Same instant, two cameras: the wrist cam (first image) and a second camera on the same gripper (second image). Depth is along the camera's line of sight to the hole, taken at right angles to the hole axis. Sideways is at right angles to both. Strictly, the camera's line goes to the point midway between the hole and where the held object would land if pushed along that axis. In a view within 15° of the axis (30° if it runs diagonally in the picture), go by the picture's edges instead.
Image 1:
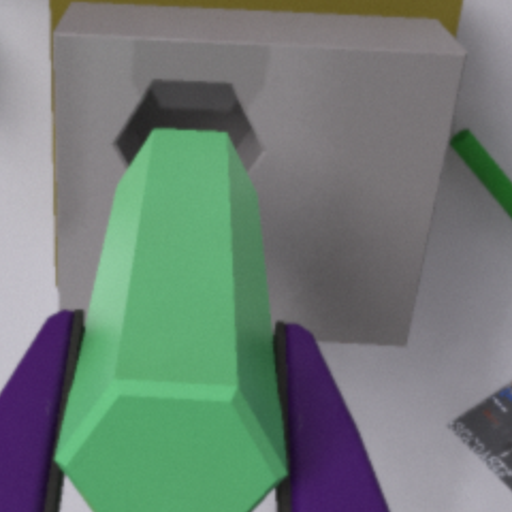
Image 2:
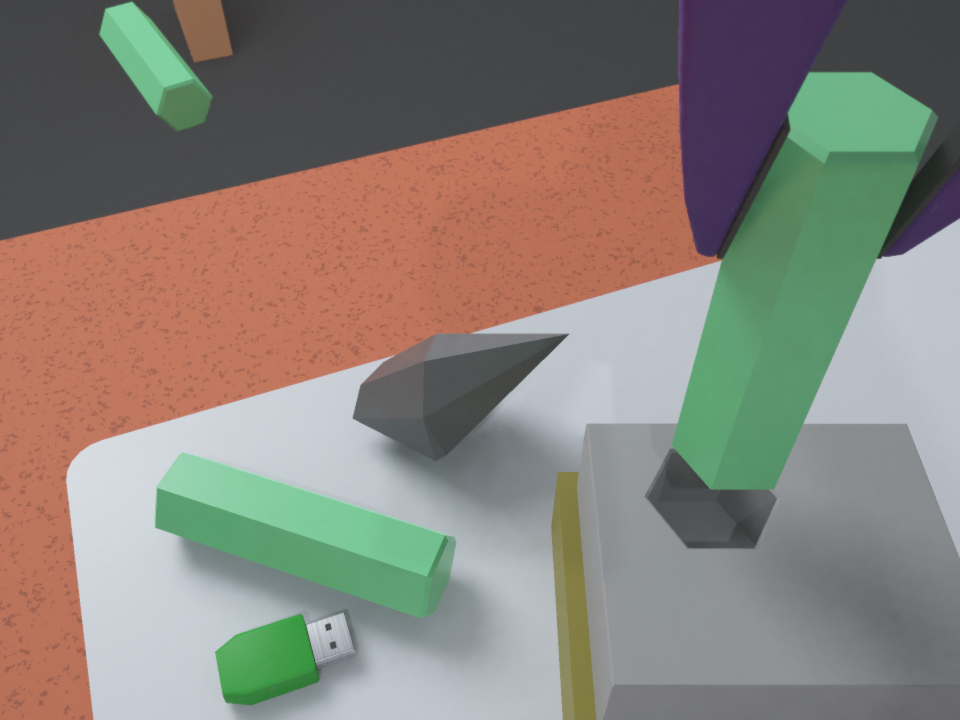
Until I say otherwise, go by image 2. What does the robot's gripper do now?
It's lined up and straight, so push it straight in.
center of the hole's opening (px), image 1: [189, 148]
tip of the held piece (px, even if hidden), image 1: [187, 186]
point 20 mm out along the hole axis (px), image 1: [187, 184]
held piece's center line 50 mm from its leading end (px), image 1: [179, 318]
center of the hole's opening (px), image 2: [712, 496]
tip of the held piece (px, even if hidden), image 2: [731, 448]
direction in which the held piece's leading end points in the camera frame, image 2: [0.00, 0.66, 0.75]
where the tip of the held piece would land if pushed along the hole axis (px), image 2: [713, 498]
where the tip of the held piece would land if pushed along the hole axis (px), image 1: [189, 150]
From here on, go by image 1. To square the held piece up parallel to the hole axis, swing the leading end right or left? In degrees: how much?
0°
